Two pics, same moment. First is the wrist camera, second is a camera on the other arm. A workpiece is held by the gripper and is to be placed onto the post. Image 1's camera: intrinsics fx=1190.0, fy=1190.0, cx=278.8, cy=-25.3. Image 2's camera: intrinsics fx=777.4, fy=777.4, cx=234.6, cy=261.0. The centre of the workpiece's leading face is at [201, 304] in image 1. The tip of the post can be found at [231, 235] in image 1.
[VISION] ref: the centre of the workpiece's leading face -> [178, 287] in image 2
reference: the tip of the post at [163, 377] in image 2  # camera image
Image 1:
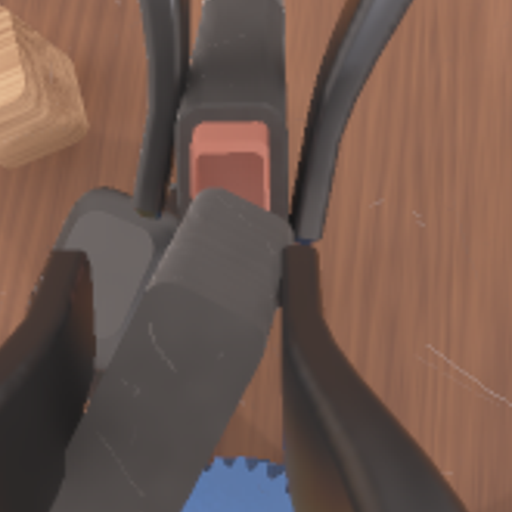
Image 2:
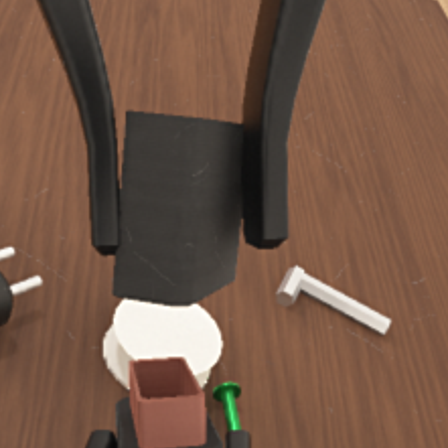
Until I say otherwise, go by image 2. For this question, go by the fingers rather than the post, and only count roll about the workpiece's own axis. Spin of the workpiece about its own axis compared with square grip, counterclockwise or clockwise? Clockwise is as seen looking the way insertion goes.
Clockwise
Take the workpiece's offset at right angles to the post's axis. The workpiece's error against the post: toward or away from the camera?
Away
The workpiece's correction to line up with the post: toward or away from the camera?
Toward
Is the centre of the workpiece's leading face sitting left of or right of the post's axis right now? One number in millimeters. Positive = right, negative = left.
3.2
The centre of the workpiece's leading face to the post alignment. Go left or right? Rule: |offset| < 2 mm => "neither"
Left
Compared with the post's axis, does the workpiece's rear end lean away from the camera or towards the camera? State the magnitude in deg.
Towards, 3 deg
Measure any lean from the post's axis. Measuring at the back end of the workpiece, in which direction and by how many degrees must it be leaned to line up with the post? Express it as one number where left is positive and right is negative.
+7°
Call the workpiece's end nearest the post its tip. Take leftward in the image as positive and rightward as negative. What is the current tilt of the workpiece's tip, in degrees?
7°
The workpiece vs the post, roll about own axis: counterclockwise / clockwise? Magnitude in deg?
Clockwise, 27 deg
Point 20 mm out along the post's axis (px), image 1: [226, 302]
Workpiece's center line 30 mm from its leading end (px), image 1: [152, 423]
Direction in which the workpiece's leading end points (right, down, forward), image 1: [0.11, -0.16, 0.98]
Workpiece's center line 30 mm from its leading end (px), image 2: [193, 120]
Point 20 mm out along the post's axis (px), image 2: [159, 267]
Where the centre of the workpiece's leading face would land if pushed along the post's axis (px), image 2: [180, 372]
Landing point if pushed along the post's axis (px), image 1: [208, 250]
